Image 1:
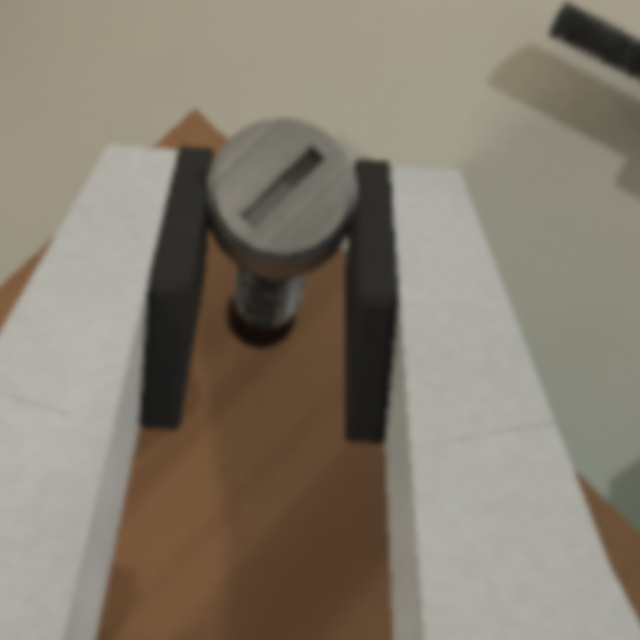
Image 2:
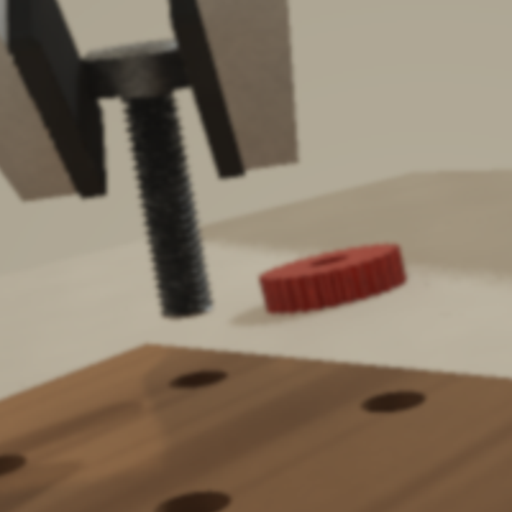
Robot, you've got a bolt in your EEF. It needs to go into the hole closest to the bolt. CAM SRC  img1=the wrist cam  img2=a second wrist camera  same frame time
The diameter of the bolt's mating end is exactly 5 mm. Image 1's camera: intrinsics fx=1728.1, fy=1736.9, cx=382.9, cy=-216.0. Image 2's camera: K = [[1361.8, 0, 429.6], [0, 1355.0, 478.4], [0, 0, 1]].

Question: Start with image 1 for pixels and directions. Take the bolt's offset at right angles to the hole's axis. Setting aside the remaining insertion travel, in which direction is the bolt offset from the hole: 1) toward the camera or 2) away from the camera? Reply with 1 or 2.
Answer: 1

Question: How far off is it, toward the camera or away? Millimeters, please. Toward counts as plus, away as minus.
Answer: +0.7 mm

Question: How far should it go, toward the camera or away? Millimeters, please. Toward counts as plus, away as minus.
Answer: -0.7 mm
